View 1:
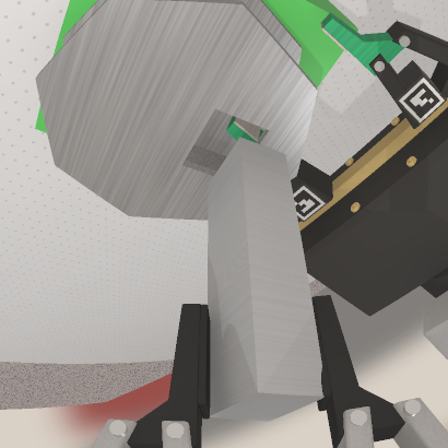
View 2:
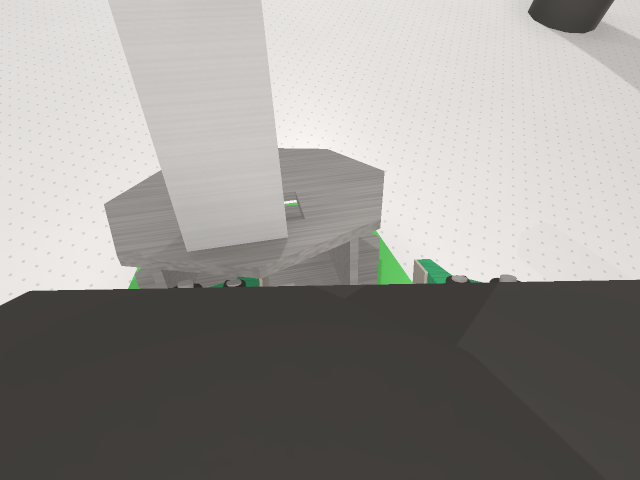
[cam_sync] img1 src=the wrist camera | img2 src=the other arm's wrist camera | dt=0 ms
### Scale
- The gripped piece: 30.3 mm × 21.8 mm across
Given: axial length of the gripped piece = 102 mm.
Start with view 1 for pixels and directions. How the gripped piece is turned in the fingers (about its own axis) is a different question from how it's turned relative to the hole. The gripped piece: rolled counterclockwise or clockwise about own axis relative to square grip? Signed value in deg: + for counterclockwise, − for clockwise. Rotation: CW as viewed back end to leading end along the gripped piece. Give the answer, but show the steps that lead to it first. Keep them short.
Across its leading end, its midline runs from (223, 161) to (267, 177)
Square in the fingers, that would run from (220, 171) to (271, 168)
So it's rolled about 30° clockwise
Answer: -30
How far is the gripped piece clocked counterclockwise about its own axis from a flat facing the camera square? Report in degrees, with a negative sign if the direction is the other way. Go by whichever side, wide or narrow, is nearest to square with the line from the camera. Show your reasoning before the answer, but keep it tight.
Across its leading end, its midline runs from (223, 161) to (267, 177)
Square to the camera, that would run from (221, 171) to (271, 167)
So it's rolled about 32° clockwise
Answer: -32
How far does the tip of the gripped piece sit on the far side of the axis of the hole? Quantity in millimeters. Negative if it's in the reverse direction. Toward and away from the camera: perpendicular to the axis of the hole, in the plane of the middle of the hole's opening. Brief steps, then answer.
View 1: leading end at (246, 169), hole at (224, 148)
View 2: leading end at (238, 227), hole at (256, 209)
Let g be the gap along the axis, d the offset away from view 1's camera, and s the offset to the right in view 1
s ≈ 8.7 mm
In view 1 it looks 9.6 mm out along the axis: 0.65 g + 0.76 d - 0.03 s = 9.6
In view 2 it looks -4.9 mm out along the axis: 0.9 g - 0.2 d - 0.38 s = -4.9
Solving: g = 0.9 mm, d = 12.2 mm
Answer: 12.2
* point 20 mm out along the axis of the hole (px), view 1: (225, 182)
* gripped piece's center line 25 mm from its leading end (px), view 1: (249, 213)
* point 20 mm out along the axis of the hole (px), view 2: (247, 156)
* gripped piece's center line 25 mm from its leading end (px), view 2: (223, 152)
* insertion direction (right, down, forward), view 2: [0.04, 0.85, 0.53]
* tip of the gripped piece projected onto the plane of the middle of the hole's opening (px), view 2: (239, 229)
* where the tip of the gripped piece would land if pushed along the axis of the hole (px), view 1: (245, 168)
